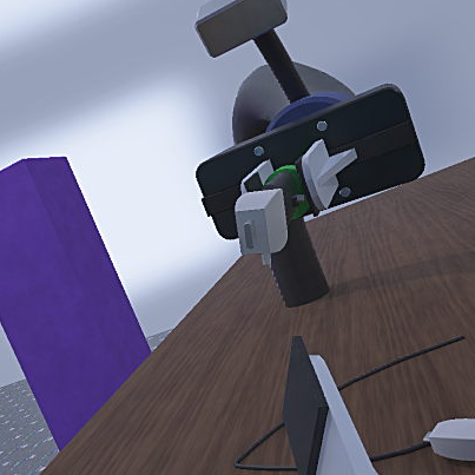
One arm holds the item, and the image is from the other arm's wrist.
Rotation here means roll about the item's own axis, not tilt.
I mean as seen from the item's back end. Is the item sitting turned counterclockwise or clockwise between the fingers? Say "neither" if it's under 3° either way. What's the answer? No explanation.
counterclockwise

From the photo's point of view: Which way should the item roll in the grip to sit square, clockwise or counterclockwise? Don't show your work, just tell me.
counterclockwise

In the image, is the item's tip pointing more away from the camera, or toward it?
toward
